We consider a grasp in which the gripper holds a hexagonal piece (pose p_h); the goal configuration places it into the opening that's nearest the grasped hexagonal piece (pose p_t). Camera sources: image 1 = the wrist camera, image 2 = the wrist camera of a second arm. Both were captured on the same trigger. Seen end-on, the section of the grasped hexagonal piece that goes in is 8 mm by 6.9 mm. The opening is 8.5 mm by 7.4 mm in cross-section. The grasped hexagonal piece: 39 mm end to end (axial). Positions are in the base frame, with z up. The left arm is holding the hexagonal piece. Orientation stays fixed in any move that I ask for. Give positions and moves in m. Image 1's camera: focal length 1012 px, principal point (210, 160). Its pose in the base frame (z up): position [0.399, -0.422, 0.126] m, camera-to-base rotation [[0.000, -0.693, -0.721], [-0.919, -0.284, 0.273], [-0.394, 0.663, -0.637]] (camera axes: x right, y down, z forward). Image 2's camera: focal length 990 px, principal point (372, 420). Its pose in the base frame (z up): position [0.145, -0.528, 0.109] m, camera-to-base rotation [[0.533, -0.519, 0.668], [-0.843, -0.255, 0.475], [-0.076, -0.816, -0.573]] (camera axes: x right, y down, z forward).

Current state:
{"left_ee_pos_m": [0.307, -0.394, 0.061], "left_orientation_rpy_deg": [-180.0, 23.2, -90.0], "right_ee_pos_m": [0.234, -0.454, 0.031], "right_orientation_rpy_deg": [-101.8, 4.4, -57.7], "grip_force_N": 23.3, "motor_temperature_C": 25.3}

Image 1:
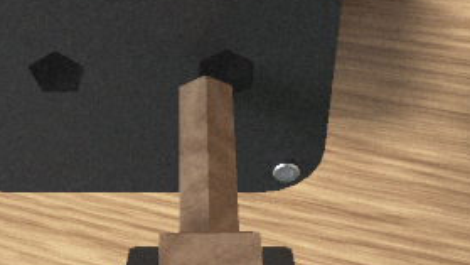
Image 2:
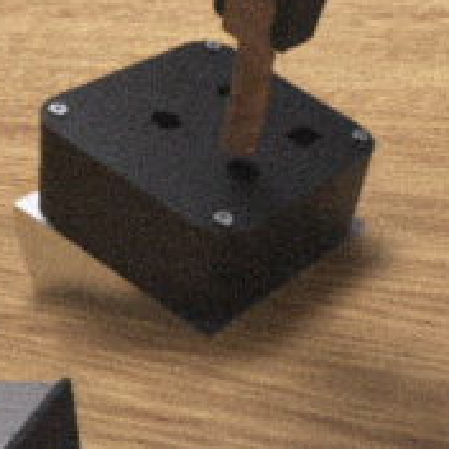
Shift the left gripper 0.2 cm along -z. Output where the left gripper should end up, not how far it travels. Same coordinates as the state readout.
[0.307, -0.394, 0.059]

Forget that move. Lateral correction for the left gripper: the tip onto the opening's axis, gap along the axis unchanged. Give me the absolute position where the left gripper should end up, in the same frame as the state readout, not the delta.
[0.307, -0.397, 0.060]
